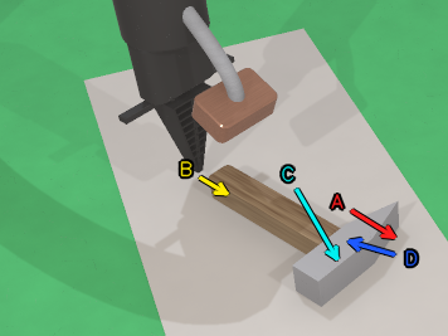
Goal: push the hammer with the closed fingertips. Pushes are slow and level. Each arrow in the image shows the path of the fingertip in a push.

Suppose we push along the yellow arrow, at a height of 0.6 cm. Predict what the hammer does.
It slides along with almost no turn.
